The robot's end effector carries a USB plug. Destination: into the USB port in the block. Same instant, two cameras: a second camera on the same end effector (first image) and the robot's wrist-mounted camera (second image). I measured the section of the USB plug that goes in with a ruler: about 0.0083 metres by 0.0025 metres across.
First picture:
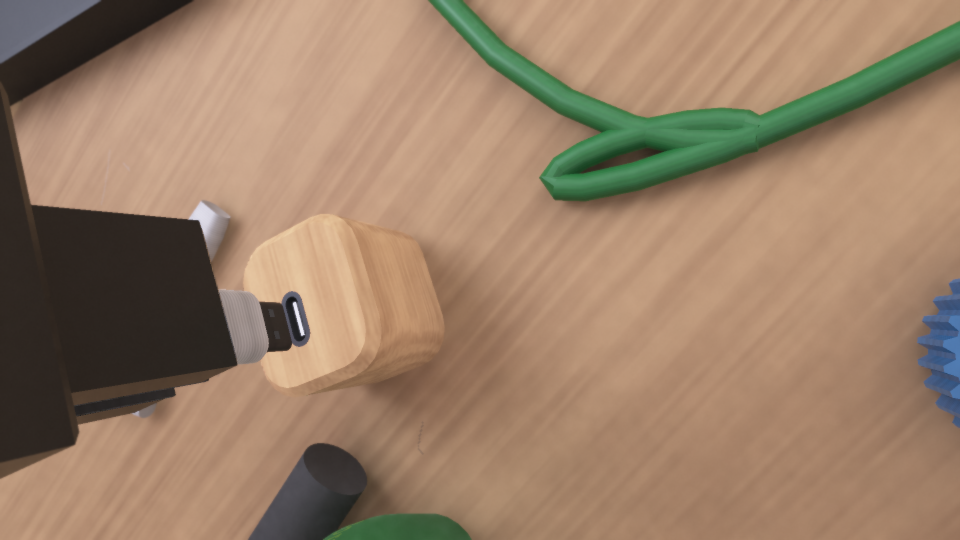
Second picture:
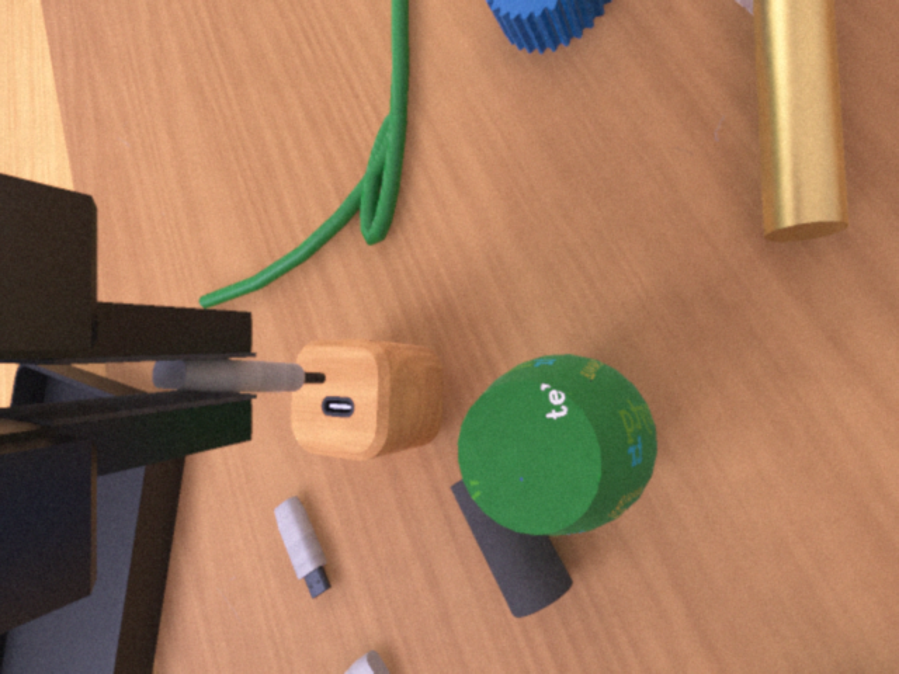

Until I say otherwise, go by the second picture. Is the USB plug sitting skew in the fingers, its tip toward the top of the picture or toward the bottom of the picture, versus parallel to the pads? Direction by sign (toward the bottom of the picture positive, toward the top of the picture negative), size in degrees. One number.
+6
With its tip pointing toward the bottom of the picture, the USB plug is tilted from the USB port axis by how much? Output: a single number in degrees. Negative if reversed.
+1
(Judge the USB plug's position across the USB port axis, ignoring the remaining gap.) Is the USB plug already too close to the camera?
Yes
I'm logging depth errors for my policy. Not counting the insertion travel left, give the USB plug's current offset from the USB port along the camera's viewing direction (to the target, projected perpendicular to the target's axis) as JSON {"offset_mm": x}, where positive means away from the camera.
{"offset_mm": -4}
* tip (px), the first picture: [282, 326]
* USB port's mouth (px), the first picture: [295, 318]
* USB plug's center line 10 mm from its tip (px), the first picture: [236, 326]
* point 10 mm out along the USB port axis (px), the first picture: [256, 319]
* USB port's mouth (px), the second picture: [337, 406]
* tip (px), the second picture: [312, 378]
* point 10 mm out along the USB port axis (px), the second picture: [306, 409]
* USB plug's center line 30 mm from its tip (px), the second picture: [168, 373]
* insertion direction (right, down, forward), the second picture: [0.49, 0.08, 0.87]
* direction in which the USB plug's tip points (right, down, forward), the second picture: [0.49, 0.10, 0.87]
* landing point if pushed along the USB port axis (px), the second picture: [350, 378]
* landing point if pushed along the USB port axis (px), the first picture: [329, 325]
